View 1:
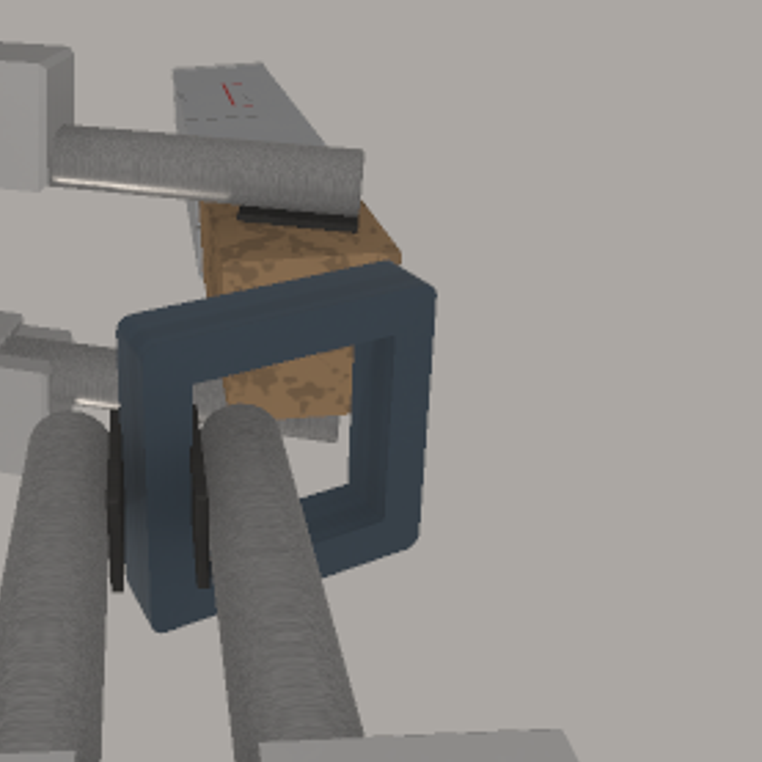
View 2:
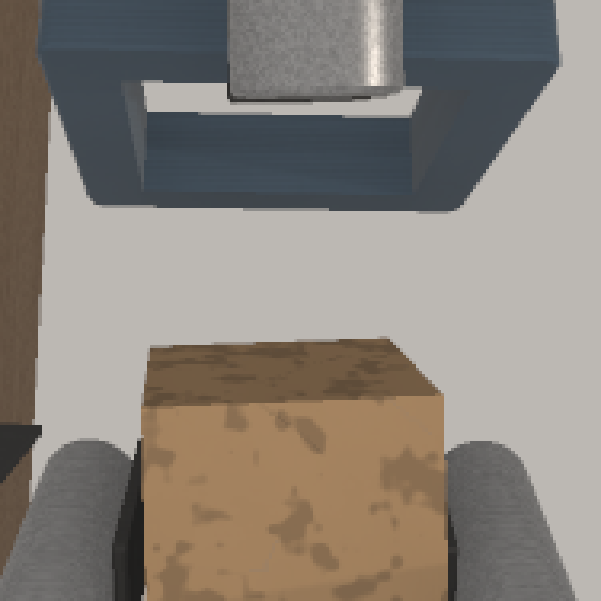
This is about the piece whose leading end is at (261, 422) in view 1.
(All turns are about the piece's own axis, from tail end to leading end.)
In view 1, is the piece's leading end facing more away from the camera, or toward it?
Away
